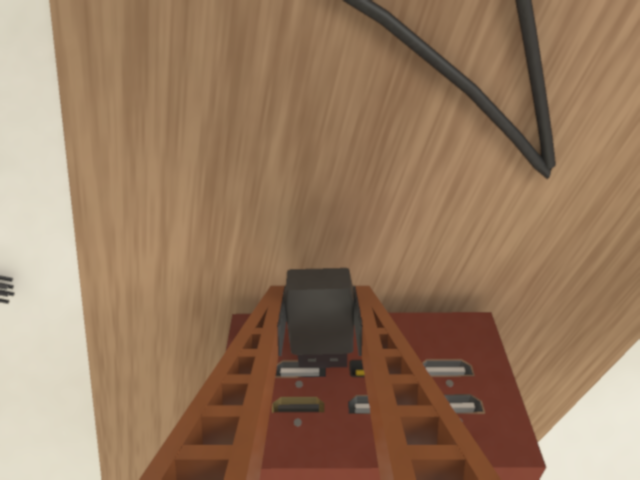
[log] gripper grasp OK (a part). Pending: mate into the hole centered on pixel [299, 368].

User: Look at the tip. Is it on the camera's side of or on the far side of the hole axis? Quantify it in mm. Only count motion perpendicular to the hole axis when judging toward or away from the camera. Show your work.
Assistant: Tip at [323, 361], hole at [299, 368]
Gap along the axis ≈ 2.3 mm
Pushed straight in, it lands at [323, 366]
Its miss has a component of 1.3 px away from the camera
Scale that way ≈ 2.83 px/mm
Offset = 1.3 / 2.83 = 0.5 mm
=> Far side, 0.5 mm
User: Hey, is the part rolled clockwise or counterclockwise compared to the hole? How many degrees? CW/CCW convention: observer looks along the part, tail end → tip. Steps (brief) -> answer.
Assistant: Across its tip, its midline runs from [299, 362] to [347, 361]
Matched to the hole, that would run from [299, 362] to [347, 361]
So it's rolled about 0°
=> 0 deg
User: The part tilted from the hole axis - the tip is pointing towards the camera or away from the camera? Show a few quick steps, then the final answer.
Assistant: If it were straight, the part would be seen about 37° from end-on
It's seen about 33° from end-on
Its tail end leans 37 - 33 = 4° towards the camera, so its tip points away from the camera
=> Away
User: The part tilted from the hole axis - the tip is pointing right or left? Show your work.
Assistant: Tip at [323, 361]
30 mm back along its center line: [319, 293]
If it were straight, that would be at [322, 288]
The difference has a component of 3.9 px left
At about 3.97 px/mm, that's 3.9 / 3.97 = 1.0 mm
Its tail end leans asin(1.0 / 30) = 2° that way, so its tip points right
=> Right
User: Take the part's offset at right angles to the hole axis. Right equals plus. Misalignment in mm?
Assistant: 6.9 mm
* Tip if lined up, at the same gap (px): [299, 363]
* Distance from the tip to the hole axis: 7.0 mm
